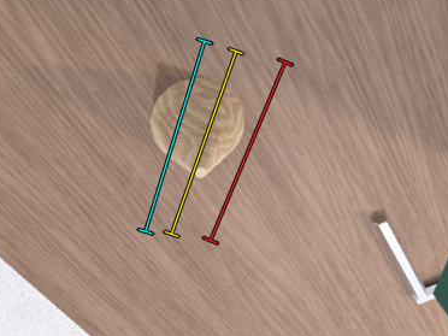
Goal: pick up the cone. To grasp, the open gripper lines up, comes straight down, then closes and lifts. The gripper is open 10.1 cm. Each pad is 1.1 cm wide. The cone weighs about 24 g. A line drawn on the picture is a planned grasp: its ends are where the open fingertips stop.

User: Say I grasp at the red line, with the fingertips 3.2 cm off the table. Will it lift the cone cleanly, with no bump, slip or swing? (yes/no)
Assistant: no
